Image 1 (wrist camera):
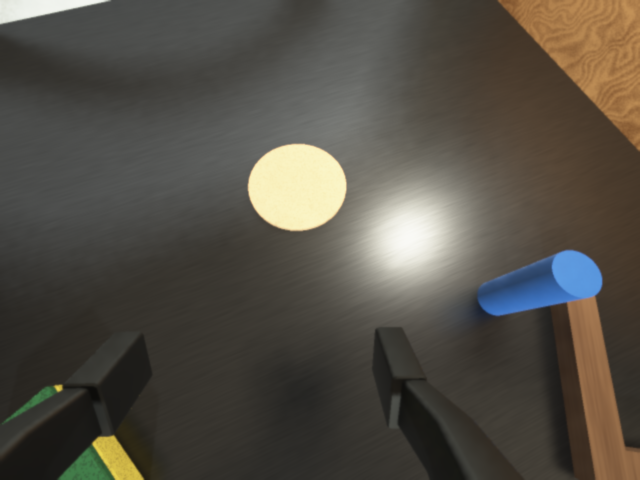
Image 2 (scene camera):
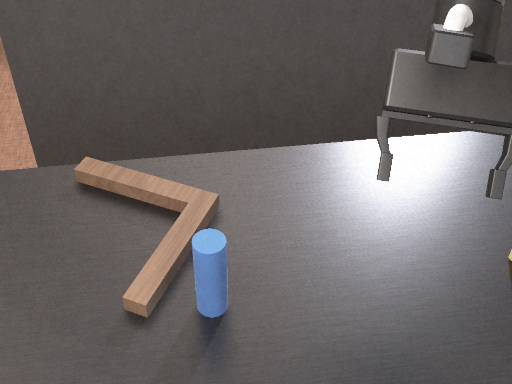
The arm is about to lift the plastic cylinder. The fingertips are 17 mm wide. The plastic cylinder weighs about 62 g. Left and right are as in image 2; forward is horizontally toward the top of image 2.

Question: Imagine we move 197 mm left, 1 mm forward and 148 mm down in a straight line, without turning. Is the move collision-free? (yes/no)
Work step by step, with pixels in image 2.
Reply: Path of the gripper's tip: [437, 189] to [206, 298]
Height above the table: 157 mm to 9 mm
After 159 mm, a finger hits the plastic cylinder at [226, 254].
Answer: no
